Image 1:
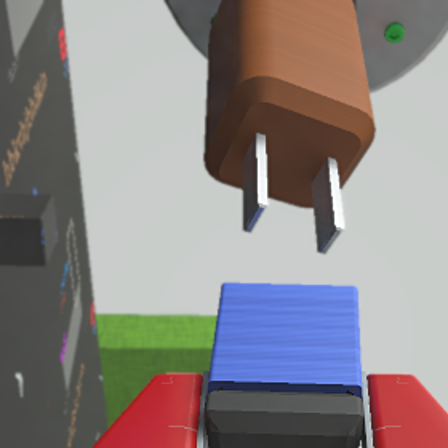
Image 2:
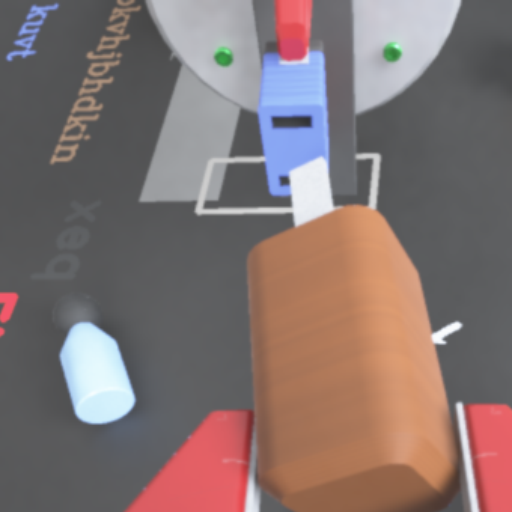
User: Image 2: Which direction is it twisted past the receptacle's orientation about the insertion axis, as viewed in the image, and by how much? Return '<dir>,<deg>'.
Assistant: counterclockwise,24
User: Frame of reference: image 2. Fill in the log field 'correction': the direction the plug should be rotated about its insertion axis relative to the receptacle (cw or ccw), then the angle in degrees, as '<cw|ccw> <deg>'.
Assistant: cw 24
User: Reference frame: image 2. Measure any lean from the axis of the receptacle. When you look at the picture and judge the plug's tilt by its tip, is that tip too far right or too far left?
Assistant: The tip is too far left.
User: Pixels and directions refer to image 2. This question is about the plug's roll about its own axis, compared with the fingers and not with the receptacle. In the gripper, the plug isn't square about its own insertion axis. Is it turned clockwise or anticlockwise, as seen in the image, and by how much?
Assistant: anticlockwise, 24°
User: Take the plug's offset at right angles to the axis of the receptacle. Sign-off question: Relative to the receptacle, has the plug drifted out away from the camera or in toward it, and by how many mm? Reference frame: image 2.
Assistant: In toward the camera, 0.8 mm
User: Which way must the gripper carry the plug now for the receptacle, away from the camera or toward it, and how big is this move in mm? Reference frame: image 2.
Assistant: Away from the camera, 0.8 mm.
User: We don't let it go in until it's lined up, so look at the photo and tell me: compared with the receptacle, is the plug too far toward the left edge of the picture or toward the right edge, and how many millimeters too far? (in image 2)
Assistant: Toward the right edge, 5.5 mm
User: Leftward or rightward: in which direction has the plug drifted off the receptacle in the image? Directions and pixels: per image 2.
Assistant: Rightward
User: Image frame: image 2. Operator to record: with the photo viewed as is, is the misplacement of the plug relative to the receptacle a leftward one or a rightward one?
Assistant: Rightward
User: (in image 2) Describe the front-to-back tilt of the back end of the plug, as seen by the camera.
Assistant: Leaning away from the camera
